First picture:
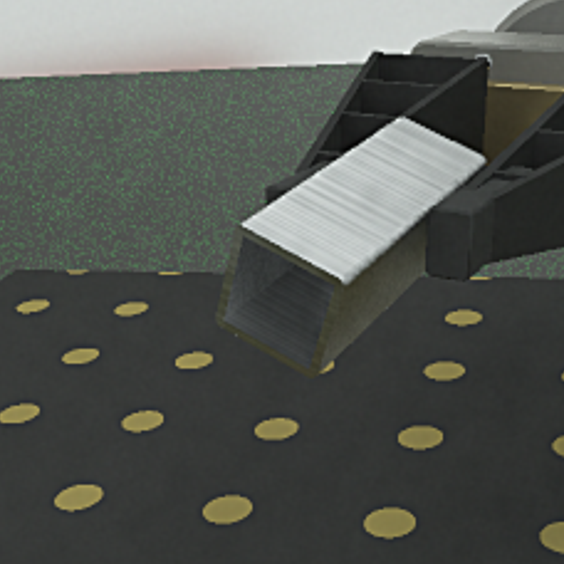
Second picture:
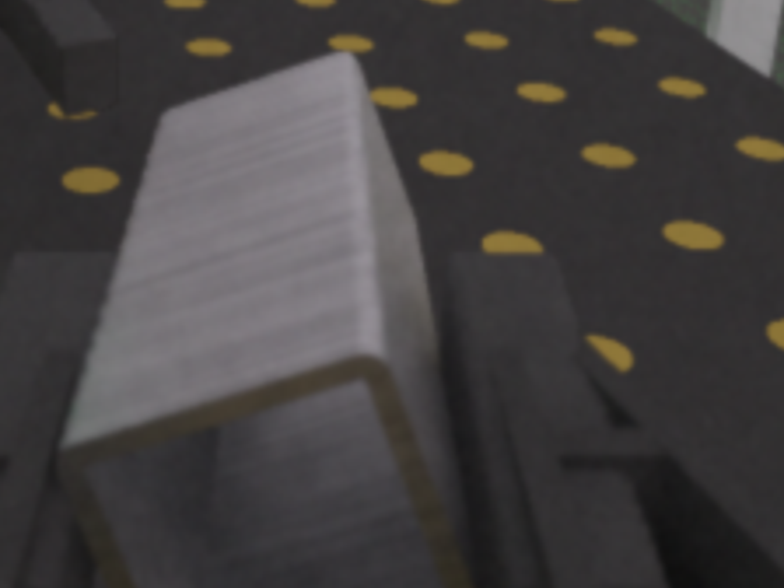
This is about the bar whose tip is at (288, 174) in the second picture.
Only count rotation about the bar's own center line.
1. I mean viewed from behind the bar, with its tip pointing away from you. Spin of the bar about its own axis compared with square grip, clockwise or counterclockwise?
Counterclockwise
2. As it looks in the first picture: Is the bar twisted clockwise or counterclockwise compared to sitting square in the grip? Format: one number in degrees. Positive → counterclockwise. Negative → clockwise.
-19.9
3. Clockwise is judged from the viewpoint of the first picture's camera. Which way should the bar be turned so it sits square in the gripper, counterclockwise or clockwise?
Counterclockwise
